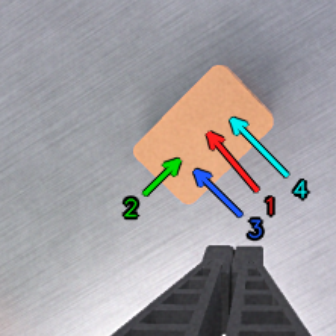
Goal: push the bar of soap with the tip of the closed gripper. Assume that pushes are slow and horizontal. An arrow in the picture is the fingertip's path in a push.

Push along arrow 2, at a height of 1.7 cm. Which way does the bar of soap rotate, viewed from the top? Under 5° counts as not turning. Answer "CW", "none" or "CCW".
none
